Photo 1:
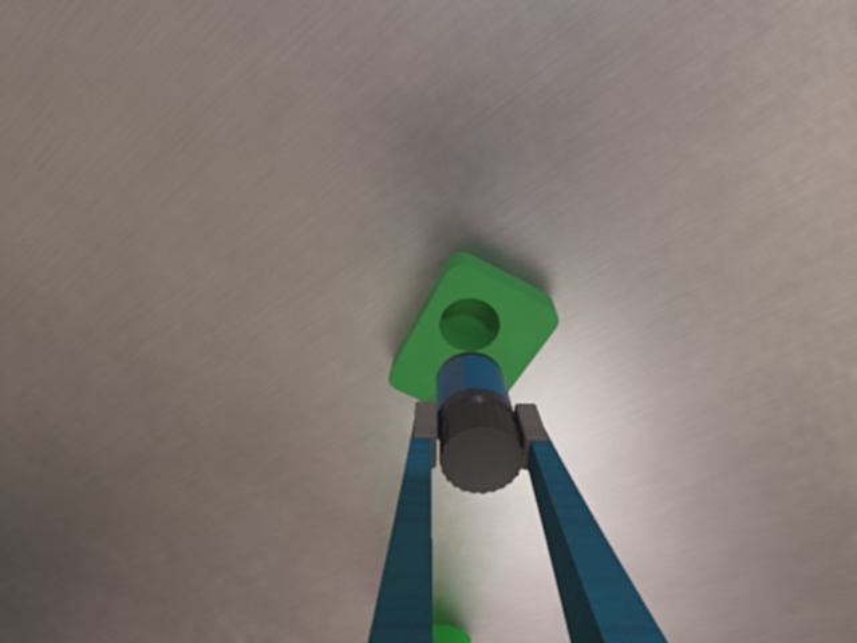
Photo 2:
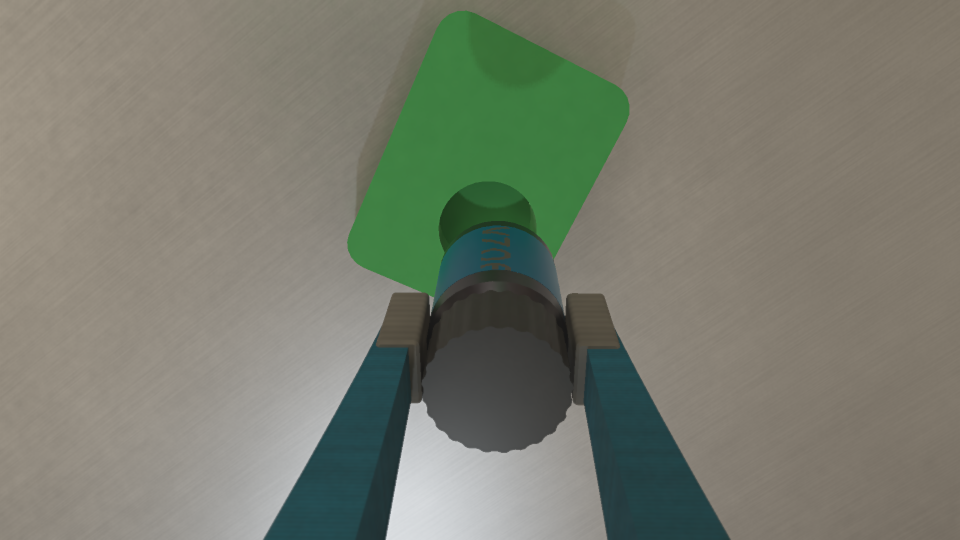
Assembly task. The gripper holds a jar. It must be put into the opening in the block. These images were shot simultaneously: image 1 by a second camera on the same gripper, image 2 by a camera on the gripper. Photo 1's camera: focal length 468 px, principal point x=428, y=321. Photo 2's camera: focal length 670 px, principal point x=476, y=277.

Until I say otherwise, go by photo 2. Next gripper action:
Swing the jar's tail end 5° right and 5° to the near side, pivoting on its leading end. Move the jar 0.0012 m to the far side. Then push it straight in.

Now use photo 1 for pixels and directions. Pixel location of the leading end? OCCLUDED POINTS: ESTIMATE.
x=469, y=379

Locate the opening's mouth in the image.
x=469, y=325

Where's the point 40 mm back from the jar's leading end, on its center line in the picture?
x=480, y=450

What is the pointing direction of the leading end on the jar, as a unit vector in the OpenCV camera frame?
[0.00, -0.39, 0.92]

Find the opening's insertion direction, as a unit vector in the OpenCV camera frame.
[0.08, -0.48, 0.88]

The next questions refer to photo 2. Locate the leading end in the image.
x=497, y=271

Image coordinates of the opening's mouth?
x=487, y=229

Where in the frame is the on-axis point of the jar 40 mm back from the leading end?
x=497, y=376

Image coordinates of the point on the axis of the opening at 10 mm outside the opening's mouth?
x=489, y=240

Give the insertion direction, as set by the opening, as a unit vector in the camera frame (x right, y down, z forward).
[-0.04, -0.33, 0.94]

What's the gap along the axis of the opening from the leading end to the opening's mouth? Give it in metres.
0.0376 m

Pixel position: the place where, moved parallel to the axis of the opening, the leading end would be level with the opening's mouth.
x=487, y=225

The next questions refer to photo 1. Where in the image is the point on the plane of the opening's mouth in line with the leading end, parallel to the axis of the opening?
x=469, y=328
